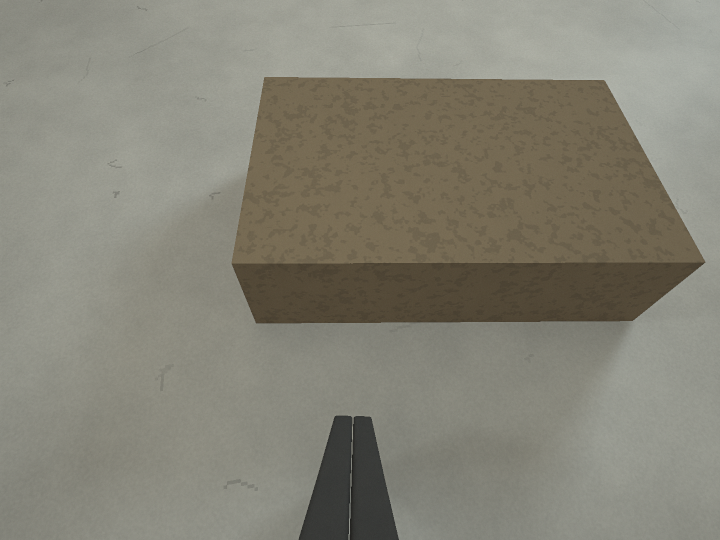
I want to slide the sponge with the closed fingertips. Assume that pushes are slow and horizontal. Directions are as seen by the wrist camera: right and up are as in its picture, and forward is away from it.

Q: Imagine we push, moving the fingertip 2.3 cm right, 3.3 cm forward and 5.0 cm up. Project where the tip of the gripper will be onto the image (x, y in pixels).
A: (429, 230)

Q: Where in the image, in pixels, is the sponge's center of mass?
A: (441, 194)

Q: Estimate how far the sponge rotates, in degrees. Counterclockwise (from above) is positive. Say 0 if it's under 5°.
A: 0
